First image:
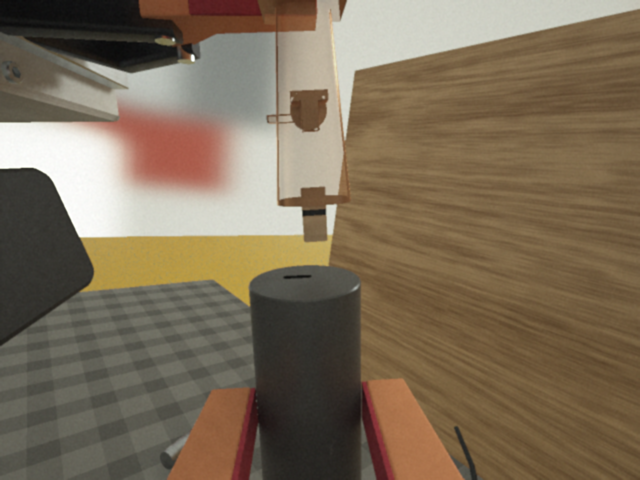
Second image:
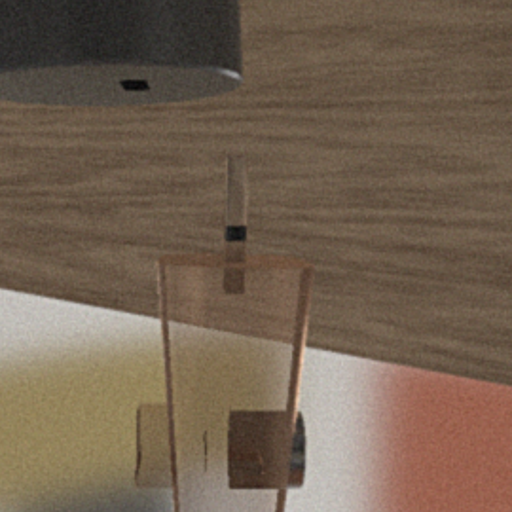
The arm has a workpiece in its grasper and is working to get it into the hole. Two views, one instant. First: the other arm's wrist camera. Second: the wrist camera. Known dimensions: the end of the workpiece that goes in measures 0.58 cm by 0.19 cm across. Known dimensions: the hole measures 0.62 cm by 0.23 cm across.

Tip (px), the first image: [315, 240]
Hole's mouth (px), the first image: [297, 276]
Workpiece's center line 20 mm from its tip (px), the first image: [311, 155]
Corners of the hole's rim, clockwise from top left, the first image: [283, 275], [311, 274], [311, 277], [282, 279]
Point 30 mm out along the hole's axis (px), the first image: [291, 134]
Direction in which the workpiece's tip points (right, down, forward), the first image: [0.05, 0.96, 0.27]
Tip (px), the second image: [236, 157]
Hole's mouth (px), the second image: [135, 85]
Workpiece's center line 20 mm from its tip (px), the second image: [231, 360]
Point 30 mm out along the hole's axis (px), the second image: [160, 414]
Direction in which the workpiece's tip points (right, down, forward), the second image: [0.03, -0.98, -0.20]
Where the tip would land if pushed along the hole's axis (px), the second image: [233, 90]
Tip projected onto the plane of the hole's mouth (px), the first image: [316, 265]

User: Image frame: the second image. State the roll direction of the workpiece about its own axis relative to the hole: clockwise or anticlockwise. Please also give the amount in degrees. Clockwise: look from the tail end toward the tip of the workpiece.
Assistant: 0°

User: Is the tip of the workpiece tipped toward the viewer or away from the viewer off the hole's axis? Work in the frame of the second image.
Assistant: Away

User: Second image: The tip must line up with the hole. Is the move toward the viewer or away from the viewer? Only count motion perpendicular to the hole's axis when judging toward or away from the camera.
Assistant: Toward

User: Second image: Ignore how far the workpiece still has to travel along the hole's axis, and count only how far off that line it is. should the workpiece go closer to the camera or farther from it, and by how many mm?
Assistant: closer to the camera, 4.5 mm

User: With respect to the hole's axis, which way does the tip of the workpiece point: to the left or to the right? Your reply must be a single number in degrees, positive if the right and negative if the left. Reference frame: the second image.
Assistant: 4

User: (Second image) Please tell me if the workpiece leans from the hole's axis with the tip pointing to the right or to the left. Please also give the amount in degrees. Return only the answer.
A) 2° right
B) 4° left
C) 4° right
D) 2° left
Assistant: C
